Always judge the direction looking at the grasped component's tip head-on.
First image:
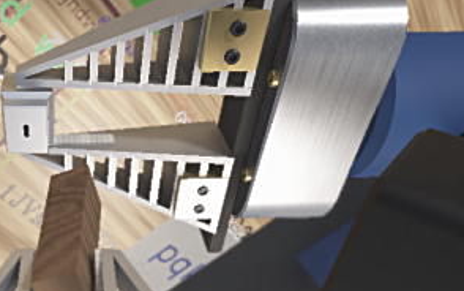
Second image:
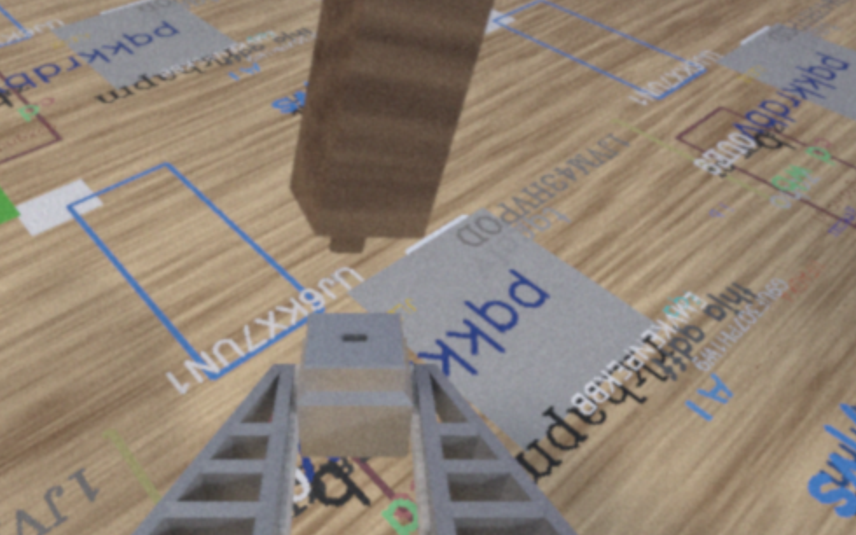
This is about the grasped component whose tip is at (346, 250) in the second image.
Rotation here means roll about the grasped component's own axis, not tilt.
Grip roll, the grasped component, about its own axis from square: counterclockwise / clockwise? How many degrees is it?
Clockwise, 19°

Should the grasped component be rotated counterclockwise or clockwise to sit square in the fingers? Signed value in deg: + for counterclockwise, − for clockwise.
19
